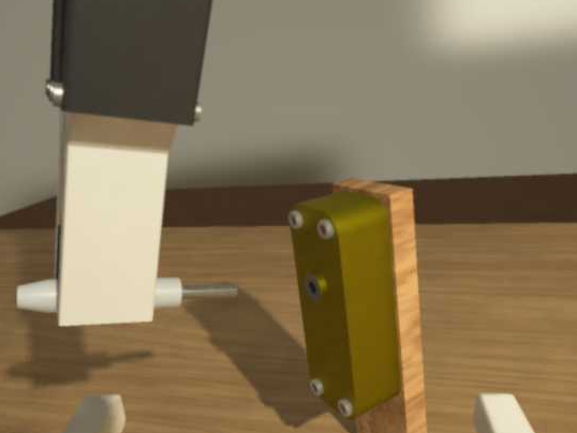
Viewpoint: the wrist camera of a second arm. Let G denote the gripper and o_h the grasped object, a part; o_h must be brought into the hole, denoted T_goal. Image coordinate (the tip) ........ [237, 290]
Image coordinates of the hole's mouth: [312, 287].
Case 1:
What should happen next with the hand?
Tilt the part's tail end 17° down in the image, pivoting on its tip. Shift the part 0.72 cm down in the image and 0.32 cm away from the camera. Then guide it straight in.
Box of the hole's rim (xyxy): [308, 281, 315, 293]
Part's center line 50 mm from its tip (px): [55, 296]
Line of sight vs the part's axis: 70°
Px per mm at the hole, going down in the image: 3.0
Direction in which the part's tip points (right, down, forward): [0.89, 0.03, 0.46]
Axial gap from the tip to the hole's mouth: 2.65 cm
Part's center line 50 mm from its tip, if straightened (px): [63, 351]
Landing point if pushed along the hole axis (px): [309, 265]
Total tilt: 17°
